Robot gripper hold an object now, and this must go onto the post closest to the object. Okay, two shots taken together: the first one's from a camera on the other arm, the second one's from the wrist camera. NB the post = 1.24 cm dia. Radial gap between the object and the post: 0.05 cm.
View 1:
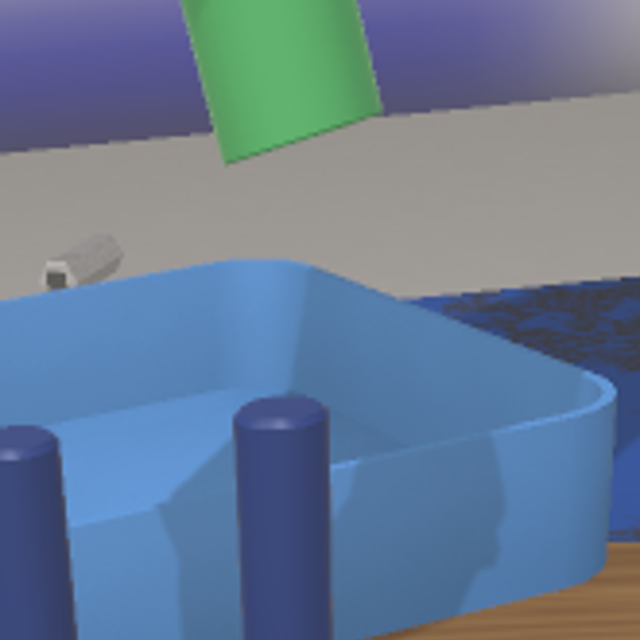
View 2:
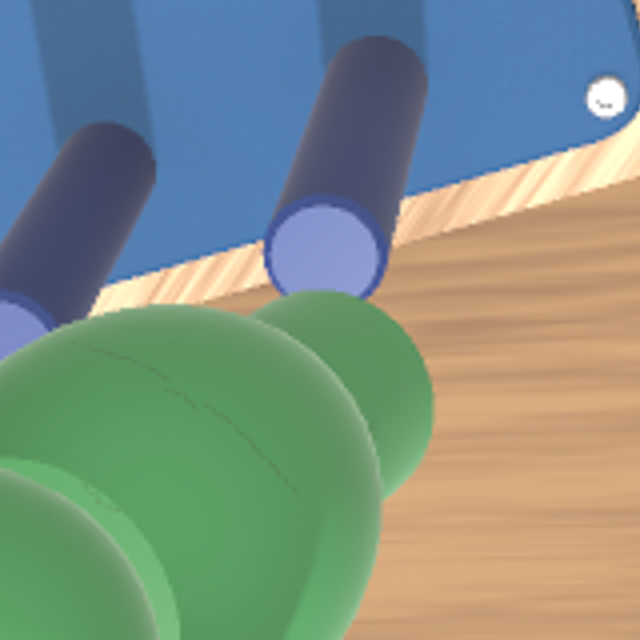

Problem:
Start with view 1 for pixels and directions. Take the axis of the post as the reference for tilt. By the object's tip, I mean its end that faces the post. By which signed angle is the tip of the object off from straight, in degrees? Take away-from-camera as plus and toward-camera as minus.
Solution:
-10°
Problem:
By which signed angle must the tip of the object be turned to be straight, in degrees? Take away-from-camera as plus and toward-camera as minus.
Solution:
+10°
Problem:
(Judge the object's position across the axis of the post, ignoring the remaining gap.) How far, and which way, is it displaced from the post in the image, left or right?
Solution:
4 mm right
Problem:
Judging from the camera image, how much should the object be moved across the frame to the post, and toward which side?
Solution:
4 mm toward the left
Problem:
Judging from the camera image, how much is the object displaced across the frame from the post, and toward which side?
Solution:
4 mm toward the right
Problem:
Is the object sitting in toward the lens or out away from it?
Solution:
in
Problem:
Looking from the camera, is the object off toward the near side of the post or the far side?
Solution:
Near side
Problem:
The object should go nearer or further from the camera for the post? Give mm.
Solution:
Further, 1 mm.
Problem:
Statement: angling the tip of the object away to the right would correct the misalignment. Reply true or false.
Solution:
false
